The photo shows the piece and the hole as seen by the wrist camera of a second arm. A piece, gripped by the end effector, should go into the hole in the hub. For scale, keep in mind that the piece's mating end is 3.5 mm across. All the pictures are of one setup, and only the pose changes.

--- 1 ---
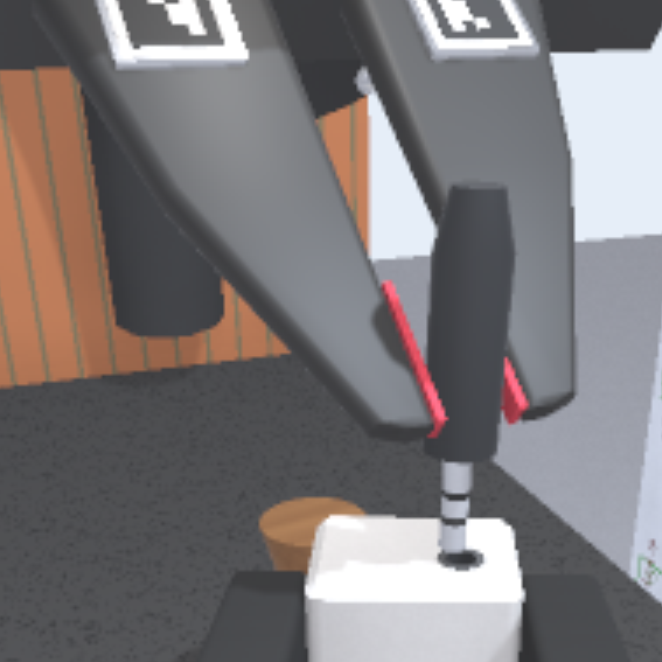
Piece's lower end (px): [451, 549]

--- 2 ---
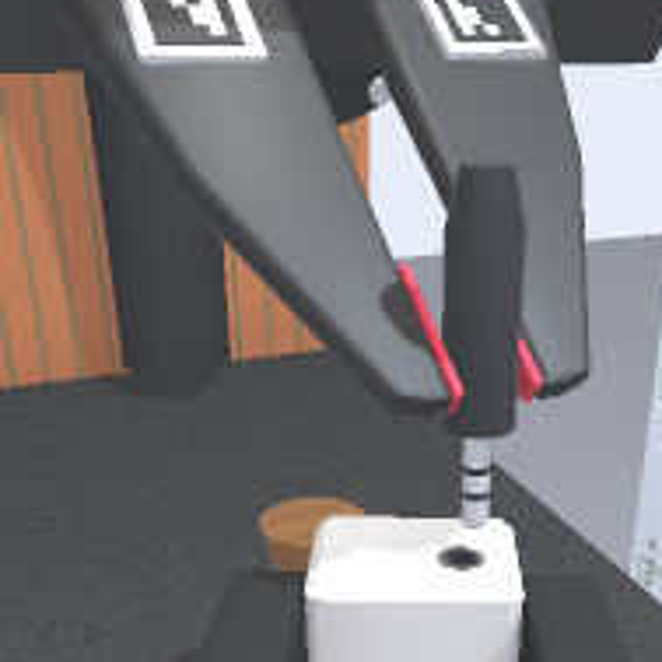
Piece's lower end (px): [474, 524]

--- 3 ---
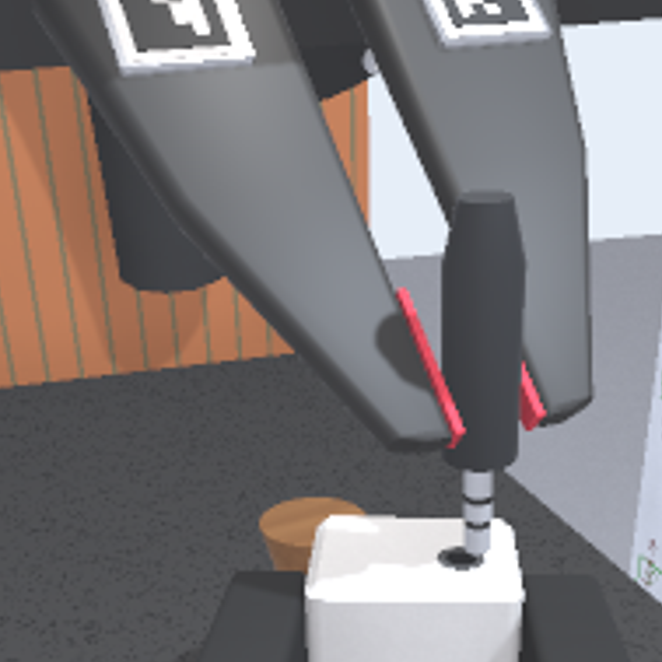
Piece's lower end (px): [476, 550]

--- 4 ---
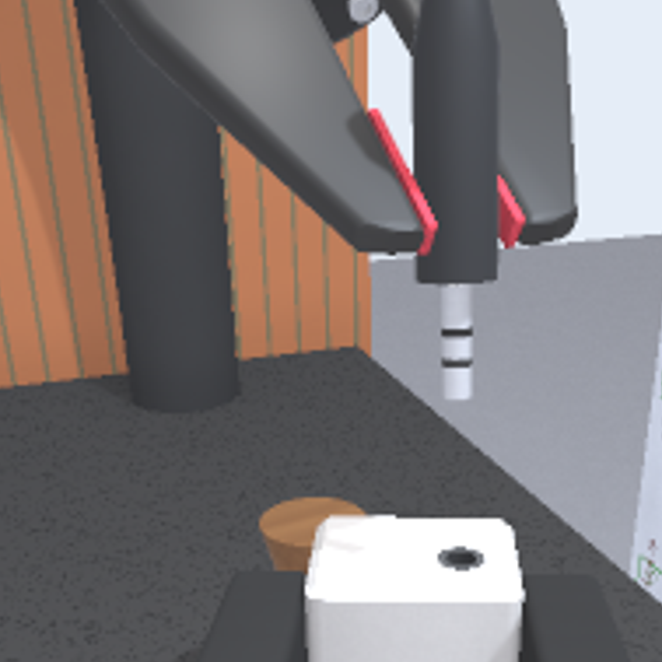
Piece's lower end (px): [457, 400]
